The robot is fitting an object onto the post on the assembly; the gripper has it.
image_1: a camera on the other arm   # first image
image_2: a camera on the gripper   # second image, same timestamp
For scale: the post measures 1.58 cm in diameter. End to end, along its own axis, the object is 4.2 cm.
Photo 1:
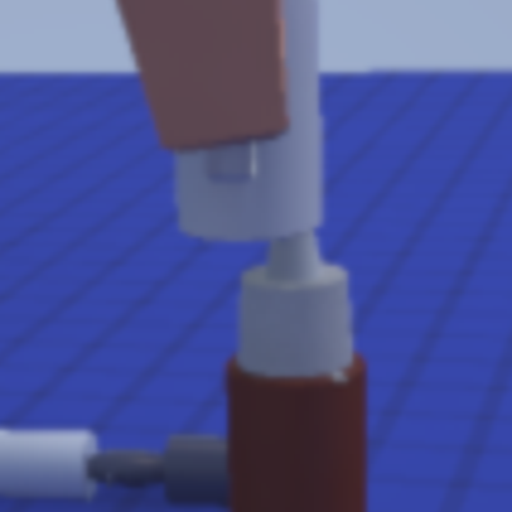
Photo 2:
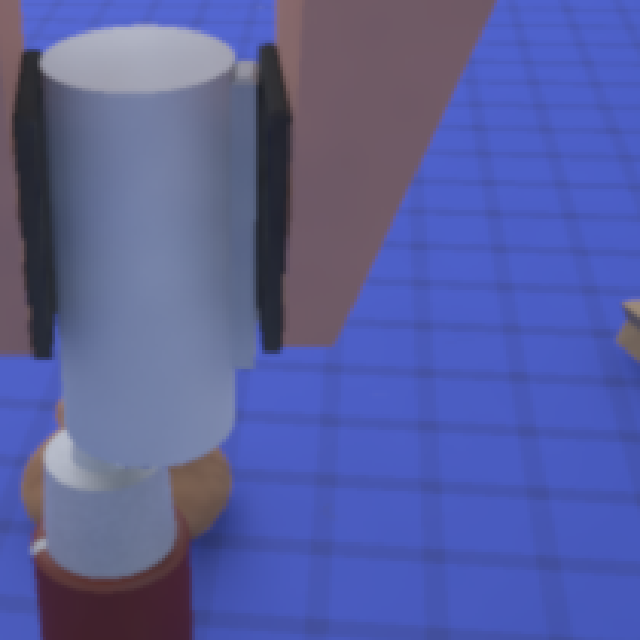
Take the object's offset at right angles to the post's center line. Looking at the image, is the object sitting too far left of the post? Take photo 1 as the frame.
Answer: Yes

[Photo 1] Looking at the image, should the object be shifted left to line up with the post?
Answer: No

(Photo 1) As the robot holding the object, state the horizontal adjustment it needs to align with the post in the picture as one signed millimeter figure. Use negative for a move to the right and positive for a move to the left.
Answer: -5.6 mm

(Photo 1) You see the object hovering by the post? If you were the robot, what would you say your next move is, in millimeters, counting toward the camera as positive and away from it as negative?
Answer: -5.2 mm

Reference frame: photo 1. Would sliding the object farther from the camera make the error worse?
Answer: No

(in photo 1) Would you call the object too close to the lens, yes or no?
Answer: Yes
